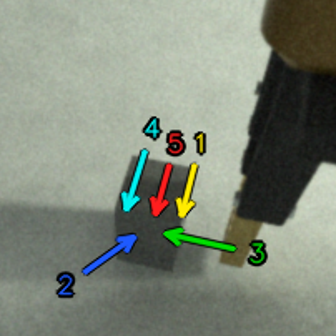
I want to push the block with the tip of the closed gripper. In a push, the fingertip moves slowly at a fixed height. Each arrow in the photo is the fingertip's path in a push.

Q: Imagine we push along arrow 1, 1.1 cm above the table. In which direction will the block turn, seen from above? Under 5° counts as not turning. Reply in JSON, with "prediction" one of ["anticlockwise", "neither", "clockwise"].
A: {"prediction": "clockwise"}
